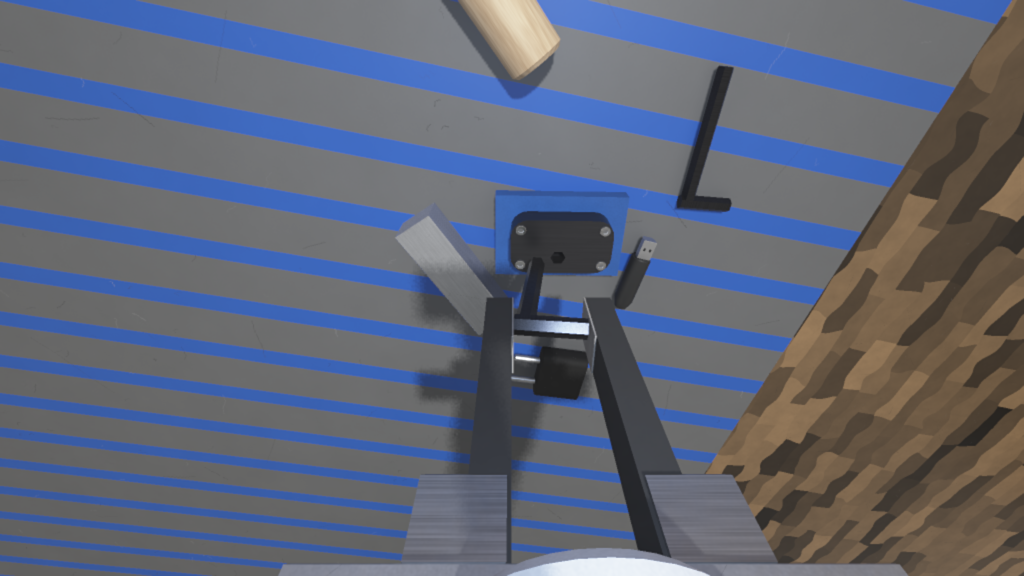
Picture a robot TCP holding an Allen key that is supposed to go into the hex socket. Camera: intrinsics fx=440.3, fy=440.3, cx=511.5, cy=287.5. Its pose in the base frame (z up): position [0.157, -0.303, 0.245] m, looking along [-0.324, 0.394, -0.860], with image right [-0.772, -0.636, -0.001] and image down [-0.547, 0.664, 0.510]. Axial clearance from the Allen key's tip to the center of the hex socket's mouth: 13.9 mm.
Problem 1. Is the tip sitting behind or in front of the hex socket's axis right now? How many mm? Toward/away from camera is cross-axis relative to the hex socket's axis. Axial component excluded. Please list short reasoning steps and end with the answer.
Tip at x=537, y=263, hex socket at x=557, y=257
Gap along the axis ≈ 13.9 mm
Pushed straight in, it lands at x=535, y=251
Its miss has a component of 9.2 px toward the viewer
Scale that way ≈ 1.59 px/mm
Offset = 9.2 / 1.59 = 5.8 mm
Answer: 5.8 mm in front
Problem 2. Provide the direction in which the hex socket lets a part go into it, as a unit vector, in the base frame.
[0.00, 0.00, -1.00]
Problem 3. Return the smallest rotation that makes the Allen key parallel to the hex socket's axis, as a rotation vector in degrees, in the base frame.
[-1, -10, 0]
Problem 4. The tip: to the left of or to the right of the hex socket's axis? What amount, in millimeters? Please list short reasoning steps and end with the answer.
Tip at x=537, y=263, hex socket at x=557, y=257
Gap along the axis ≈ 13.9 mm
Pushed straight in, it lands at x=535, y=251
Its miss has a component of 20.9 px to the left
Scale that way ≈ 1.79 px/mm
Offset = 20.9 / 1.79 = 11.7 mm
Answer: 11.7 mm left
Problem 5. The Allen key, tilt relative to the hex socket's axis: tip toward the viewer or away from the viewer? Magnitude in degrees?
8 degrees away
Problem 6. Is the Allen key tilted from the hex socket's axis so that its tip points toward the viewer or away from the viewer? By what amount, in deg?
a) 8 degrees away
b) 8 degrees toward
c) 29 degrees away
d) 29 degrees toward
a
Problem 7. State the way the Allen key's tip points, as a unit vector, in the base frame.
[-0.17, 0.02, -0.98]
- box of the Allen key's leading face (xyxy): [530, 257, 543, 268]
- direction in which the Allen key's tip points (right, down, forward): [0.12, -0.40, 0.91]
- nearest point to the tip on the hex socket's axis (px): x=560, y=269
